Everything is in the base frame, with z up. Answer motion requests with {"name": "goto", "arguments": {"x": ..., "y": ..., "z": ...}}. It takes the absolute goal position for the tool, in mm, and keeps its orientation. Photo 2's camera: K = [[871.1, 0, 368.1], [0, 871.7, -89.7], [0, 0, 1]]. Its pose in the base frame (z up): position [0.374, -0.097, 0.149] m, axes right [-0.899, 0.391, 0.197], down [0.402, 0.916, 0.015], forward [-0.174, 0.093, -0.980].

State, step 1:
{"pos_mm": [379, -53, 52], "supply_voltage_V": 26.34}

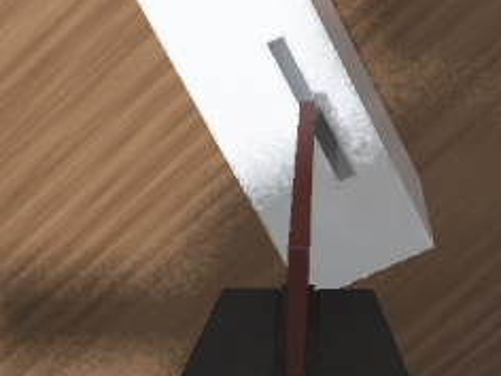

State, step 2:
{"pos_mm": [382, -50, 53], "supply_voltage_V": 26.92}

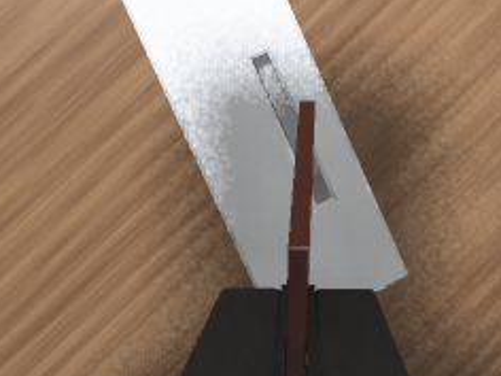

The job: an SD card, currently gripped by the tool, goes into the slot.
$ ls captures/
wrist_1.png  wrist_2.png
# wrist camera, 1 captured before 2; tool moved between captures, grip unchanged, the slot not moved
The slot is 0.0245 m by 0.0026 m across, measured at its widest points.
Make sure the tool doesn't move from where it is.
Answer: {"name": "goto", "arguments": {"x": 382, "y": -50, "z": 53}}
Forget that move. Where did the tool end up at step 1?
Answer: [379, -53, 52]
